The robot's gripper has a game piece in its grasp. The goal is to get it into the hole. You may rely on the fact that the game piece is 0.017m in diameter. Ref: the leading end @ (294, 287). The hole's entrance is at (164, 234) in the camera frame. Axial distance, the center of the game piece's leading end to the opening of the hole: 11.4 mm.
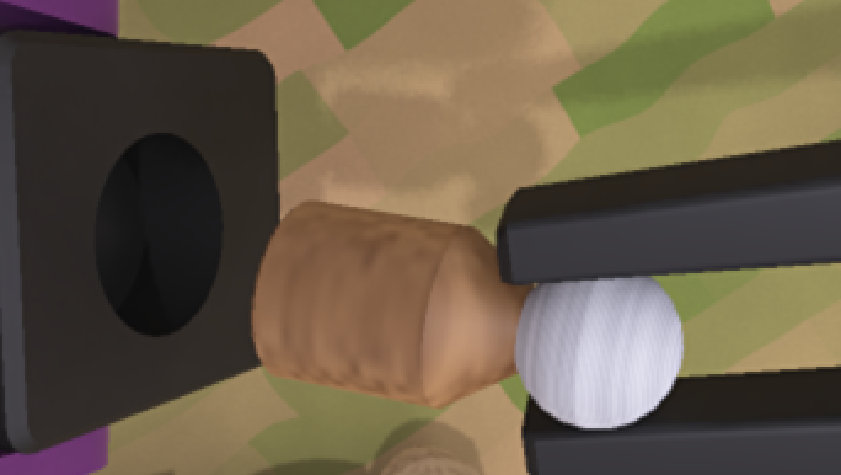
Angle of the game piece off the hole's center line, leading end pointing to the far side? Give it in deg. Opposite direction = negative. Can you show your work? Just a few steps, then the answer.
If it were straight, the game piece would be seen about 60° from end-on
It's seen about 65° from end-on
Its back end leans 65 - 60 = 5° to the far side, so its leading end points to the near side
Answer: -5

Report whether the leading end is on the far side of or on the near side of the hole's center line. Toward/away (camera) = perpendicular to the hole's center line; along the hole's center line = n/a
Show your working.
Leading end at (294, 287), hole at (164, 234)
Gap along the axis ≈ 11.4 mm
Pushed straight in, it lands at (190, 283)
Its miss has a component of 29.3 px to the far side
Scale that way ≈ 6.39 px/mm
Offset = 29.3 / 6.39 = 4.6 mm
Answer: far side

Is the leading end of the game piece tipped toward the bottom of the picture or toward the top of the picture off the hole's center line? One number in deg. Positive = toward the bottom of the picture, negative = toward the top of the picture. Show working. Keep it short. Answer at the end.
Leading end at (294, 287)
30 mm back along its center line: (598, 342)
If it were straight, that would be at (596, 298)
The difference has a component of 45.5 px toward the bottom of the picture
At about 11.27 px/mm, that's 45.5 / 11.27 = 4.0 mm
Its back end leans asin(4.0 / 30) = 8° that way, so its leading end points toward the top of the picture
Answer: -8

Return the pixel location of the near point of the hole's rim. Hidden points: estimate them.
(94, 230)

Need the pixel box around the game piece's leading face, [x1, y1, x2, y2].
[251, 204, 331, 370]

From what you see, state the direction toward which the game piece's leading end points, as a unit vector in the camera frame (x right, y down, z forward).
[-0.97, -0.15, 0.21]
